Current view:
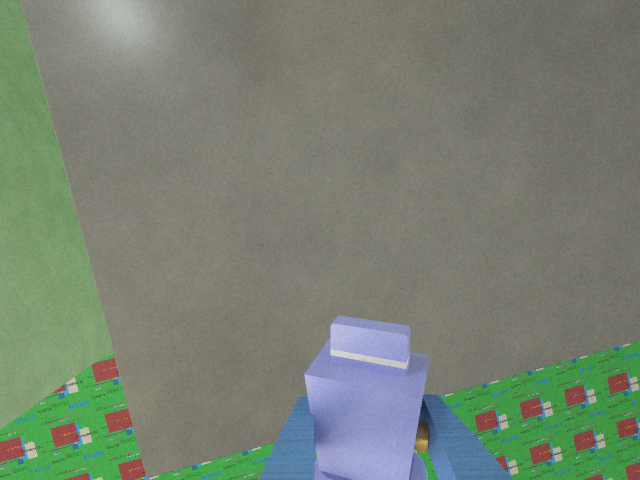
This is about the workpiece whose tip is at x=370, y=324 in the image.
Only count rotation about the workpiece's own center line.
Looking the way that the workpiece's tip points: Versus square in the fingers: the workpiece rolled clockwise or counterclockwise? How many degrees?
20.5 deg counterclockwise
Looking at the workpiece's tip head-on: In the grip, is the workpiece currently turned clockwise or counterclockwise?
clockwise
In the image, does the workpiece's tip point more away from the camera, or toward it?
toward
